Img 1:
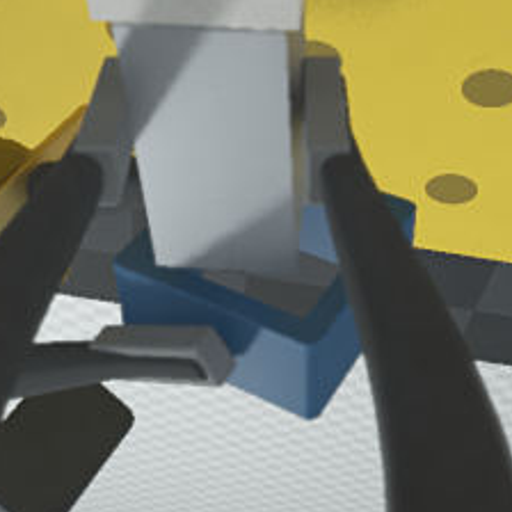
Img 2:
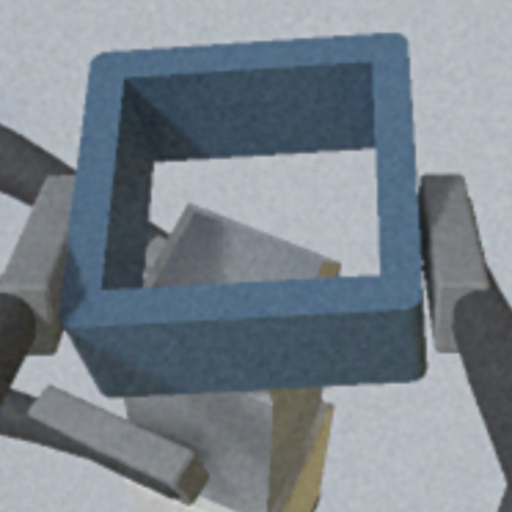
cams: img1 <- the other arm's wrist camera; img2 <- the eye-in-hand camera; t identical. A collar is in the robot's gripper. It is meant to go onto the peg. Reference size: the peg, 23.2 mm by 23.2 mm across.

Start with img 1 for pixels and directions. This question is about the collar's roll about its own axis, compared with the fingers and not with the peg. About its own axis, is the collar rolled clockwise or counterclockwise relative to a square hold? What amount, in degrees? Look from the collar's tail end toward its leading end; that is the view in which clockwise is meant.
0 degrees
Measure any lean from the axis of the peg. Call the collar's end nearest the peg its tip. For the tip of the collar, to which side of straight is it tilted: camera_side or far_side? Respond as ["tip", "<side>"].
["tip", "far_side"]
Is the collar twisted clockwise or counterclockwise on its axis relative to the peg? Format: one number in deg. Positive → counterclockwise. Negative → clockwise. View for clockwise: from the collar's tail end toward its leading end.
23
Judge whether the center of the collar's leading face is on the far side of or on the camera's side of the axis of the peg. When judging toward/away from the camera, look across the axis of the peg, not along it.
Far side
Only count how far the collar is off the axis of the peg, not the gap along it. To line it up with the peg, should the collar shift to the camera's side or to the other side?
the camera's side
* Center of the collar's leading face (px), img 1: x=269, y=231
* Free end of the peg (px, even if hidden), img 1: x=236, y=223
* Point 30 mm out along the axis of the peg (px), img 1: x=246, y=322
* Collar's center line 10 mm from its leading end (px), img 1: x=270, y=271
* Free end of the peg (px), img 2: x=228, y=293
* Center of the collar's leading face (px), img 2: x=264, y=251
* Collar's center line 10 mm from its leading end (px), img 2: x=253, y=208
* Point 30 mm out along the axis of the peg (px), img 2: x=226, y=172
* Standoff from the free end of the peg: 5 mm
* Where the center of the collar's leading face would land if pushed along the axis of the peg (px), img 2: x=264, y=269
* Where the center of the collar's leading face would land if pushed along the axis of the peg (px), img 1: x=268, y=213
